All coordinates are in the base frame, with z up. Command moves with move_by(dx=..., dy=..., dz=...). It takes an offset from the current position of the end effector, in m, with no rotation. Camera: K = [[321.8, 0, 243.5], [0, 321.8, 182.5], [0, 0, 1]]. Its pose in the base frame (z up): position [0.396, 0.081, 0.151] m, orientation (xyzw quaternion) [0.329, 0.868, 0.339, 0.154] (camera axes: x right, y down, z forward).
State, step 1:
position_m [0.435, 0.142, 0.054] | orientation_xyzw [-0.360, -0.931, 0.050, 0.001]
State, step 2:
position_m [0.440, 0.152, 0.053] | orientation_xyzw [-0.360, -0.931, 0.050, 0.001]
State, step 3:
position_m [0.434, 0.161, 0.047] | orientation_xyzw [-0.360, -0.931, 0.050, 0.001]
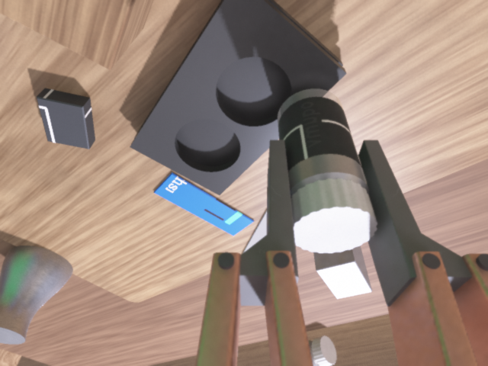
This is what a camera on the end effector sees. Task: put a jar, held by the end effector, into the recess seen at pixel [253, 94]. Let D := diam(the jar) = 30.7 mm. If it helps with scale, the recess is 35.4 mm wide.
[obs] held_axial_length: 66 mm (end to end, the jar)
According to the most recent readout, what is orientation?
[-0.360, -0.931, 0.050, 0.001]
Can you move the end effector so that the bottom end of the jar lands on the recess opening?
move_by(dx=0.014, dy=-0.025, dz=-0.001)
